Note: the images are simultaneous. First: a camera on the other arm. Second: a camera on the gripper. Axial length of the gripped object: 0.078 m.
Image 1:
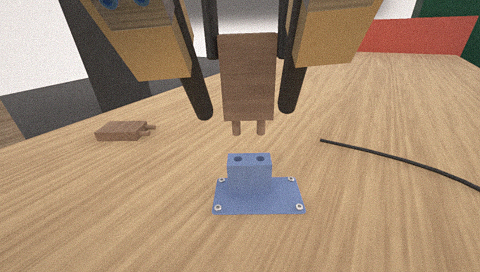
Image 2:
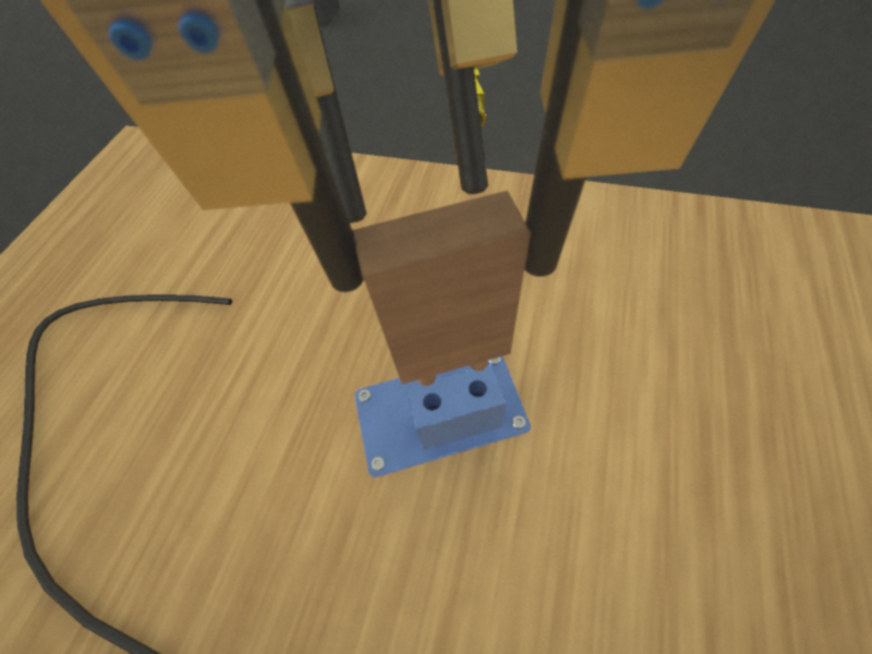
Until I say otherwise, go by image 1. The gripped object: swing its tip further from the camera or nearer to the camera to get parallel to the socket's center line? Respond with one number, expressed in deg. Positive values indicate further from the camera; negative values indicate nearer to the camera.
-0.4
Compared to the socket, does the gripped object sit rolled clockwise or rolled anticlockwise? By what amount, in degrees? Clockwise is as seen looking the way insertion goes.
0.0 degrees
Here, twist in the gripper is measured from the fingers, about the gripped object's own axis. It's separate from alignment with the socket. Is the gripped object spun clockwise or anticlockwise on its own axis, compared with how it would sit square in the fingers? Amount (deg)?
anticlockwise, 12.4 degrees
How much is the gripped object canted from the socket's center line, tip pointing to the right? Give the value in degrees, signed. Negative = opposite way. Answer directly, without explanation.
0.0
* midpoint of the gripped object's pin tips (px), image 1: (248, 134)
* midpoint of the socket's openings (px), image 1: (249, 158)
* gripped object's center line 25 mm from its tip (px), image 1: (248, 106)
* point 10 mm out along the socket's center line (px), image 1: (248, 149)
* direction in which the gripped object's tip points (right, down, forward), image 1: [0.04, 0.87, 0.50]
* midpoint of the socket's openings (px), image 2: (455, 395)
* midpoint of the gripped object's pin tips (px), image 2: (452, 370)
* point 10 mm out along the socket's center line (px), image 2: (454, 386)
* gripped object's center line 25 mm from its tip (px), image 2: (449, 339)
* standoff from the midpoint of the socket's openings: 25.9 mm
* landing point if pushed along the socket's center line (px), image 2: (454, 395)
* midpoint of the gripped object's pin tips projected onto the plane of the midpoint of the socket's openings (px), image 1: (249, 158)
